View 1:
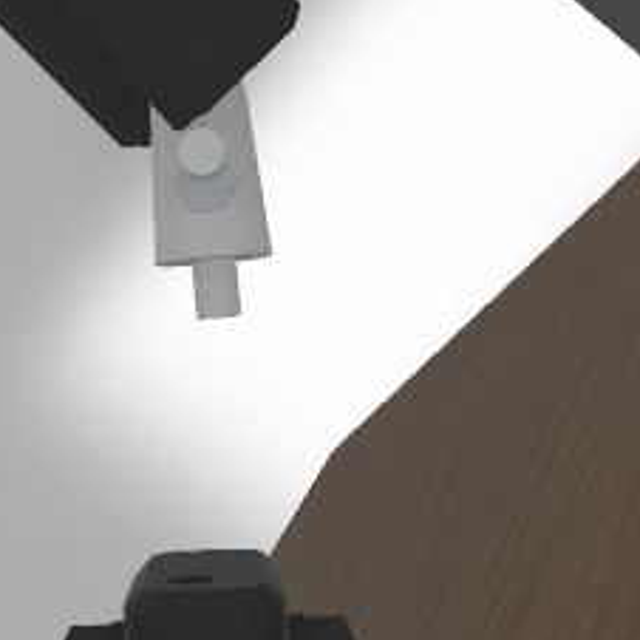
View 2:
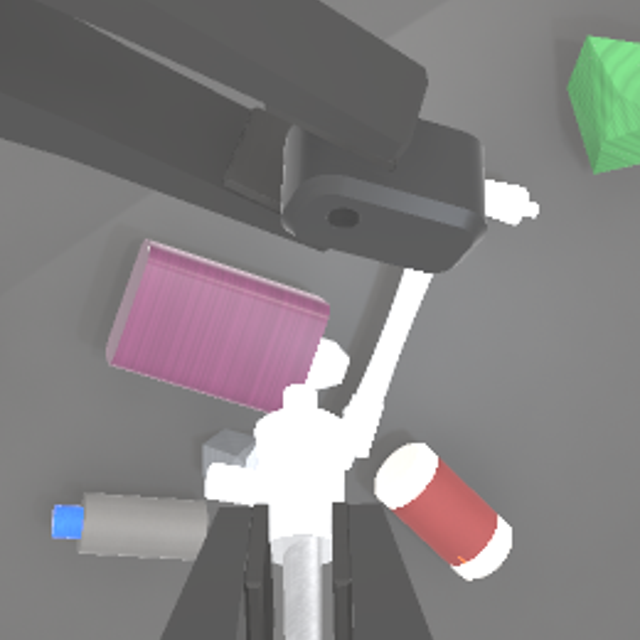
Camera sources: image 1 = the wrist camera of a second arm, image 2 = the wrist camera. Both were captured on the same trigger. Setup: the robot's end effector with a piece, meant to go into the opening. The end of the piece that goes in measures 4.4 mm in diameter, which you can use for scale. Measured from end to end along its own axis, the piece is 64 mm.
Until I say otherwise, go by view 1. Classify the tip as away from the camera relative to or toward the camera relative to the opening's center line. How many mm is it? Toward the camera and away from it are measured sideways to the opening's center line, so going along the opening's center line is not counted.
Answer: toward, 3.9 mm
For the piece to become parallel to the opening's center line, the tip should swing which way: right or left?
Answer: left
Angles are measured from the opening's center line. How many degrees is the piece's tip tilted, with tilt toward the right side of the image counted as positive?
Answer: 3°
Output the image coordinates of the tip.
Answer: (219, 317)
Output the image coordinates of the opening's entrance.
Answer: (191, 579)
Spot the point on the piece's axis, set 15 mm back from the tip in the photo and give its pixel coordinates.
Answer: (204, 164)
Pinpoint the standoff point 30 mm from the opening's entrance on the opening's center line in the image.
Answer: (179, 282)
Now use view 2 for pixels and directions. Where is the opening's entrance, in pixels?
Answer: (343, 218)
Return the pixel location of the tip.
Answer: (300, 392)
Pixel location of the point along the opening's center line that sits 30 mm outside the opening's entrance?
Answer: (337, 410)
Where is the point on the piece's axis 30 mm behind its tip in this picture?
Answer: (302, 616)
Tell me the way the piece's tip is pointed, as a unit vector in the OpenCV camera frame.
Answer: [-0.01, -0.80, 0.60]
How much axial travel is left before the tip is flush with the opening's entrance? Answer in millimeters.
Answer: 26.4 mm
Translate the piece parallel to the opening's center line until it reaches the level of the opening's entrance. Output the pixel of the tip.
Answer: (308, 227)
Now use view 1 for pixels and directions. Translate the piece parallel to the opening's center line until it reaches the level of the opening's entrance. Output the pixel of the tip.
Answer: (229, 585)
